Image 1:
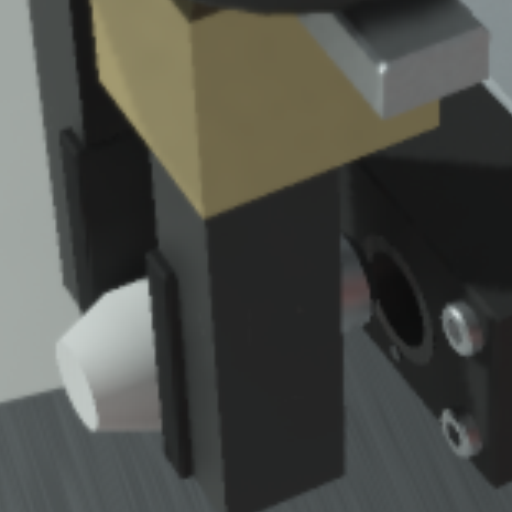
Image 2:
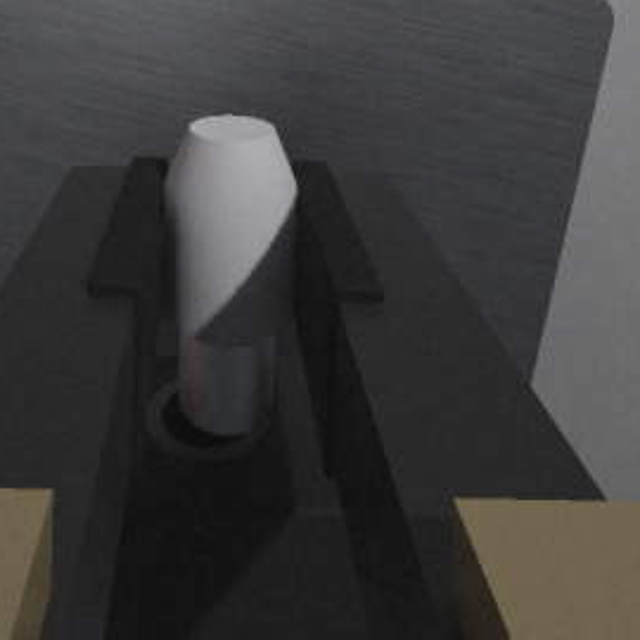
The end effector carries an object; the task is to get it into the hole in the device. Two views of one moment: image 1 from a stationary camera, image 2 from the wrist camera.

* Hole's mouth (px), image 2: (207, 413)
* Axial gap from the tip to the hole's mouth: 3.5 mm
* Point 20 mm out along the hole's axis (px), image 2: (207, 265)
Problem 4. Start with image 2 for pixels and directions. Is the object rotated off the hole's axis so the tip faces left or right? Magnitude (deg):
Left, 1 deg
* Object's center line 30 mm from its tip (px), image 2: (230, 178)
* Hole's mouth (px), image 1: (397, 299)
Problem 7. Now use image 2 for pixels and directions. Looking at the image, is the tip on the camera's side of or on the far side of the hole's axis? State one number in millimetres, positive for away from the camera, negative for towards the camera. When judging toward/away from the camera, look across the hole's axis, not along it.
-4.7
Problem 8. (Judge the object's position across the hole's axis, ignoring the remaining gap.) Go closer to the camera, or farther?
Farther.
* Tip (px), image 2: (225, 412)
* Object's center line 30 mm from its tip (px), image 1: (127, 364)
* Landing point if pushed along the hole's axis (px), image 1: (386, 258)
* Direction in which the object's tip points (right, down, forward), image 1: [0.89, -0.36, 0.27]
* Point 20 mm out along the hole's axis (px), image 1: (247, 365)
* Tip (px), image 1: (359, 270)
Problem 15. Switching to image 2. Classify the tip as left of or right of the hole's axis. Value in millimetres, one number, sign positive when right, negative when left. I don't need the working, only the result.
2.4
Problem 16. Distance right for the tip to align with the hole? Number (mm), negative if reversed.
-2.4
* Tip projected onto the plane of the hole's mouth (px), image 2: (225, 439)
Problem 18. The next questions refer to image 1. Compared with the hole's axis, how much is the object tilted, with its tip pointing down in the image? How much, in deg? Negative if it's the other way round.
1
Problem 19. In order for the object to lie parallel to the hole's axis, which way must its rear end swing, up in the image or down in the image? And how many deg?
Down, 1 deg
